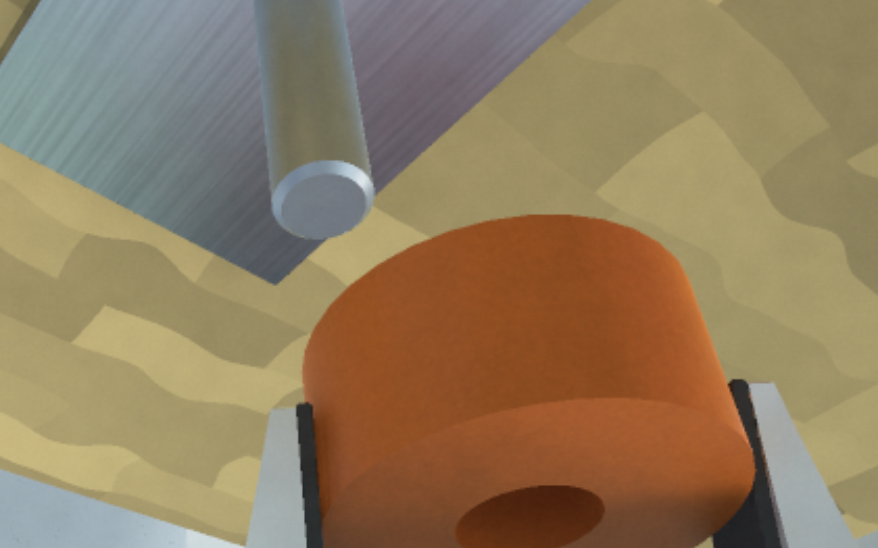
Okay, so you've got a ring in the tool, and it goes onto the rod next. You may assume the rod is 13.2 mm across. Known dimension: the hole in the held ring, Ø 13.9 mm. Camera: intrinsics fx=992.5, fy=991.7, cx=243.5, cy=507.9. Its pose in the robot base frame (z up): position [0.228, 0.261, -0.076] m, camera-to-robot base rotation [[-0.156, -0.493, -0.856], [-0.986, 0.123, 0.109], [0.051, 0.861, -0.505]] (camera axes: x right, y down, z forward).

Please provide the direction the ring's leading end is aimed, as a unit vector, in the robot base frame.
[0.01, 0.00, -1.00]

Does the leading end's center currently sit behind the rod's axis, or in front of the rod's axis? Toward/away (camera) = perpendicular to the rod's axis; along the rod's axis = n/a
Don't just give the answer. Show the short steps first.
Leading end at (490, 355), rod at (323, 207)
Gap along the axis ≈ 32.2 mm
Pushed straight on, it lands at (443, 147)
Its miss has a component of 31.1 px toward the viewer
Scale that way ≈ 6.17 px/mm
Offset = 31.1 / 6.17 = 5.0 mm
Final answer: In front

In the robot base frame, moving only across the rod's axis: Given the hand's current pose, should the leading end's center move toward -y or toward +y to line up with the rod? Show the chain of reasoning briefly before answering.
Move to the right ≈ -15.7 mm, along [0.10, -1.00, 0.00]
Move away from the viewer ≈ 5.0 mm, along [-1.00, -0.10, 0.00]
y: -15.7 × -1.0 + 5.0 × -0.1 = 15.2 mm
Final answer: +y

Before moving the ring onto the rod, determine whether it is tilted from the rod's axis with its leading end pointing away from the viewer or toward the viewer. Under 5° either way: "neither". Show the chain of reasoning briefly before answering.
Leading end at (490, 355)
20 mm back along its center line: (528, 522)
If it were straight, that would be at (528, 521)
The difference has a component of 0.6 px away from the viewer
At about 4.94 px/mm, that's 0.6 / 4.94 = 0.1 mm
Its tail end leans asin(0.1 / 20) = 0° that way
Final answer: neither
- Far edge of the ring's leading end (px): (497, 454)
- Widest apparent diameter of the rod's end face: 86 px
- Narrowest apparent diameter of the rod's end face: 64 px
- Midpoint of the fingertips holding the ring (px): (509, 408)
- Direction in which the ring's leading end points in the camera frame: [-0.05, -0.86, 0.50]
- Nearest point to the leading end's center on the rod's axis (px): (350, 411)
